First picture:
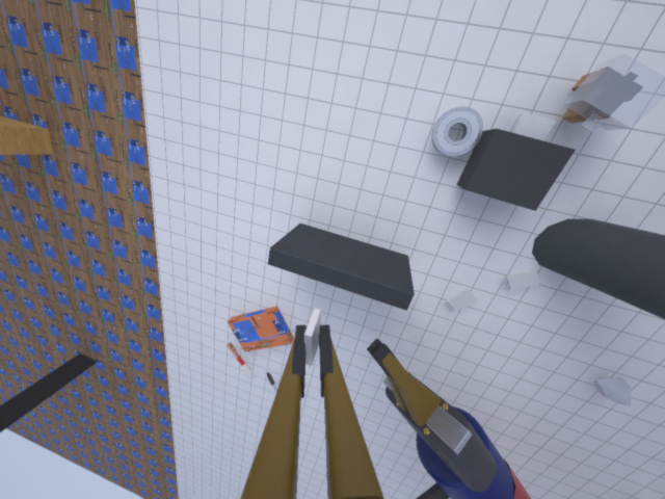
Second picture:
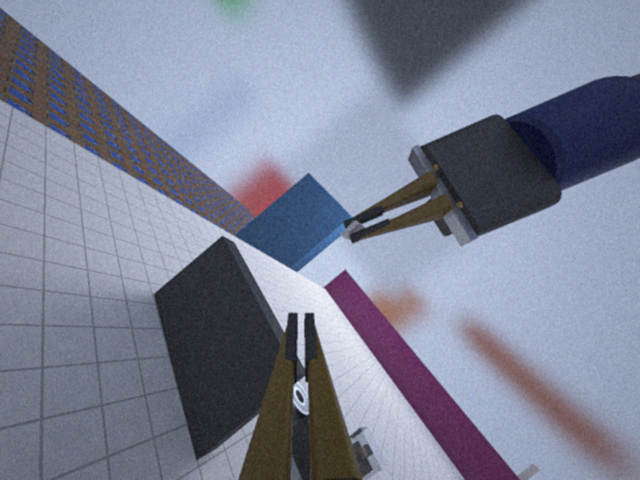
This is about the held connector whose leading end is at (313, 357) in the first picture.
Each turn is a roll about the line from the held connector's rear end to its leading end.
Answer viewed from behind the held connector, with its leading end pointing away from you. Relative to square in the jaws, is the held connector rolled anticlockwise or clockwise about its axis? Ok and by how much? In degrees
Clockwise, 17°
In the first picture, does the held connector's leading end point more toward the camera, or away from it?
Away
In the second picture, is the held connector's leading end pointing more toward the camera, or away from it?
Toward
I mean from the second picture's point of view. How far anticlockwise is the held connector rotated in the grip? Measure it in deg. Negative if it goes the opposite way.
17
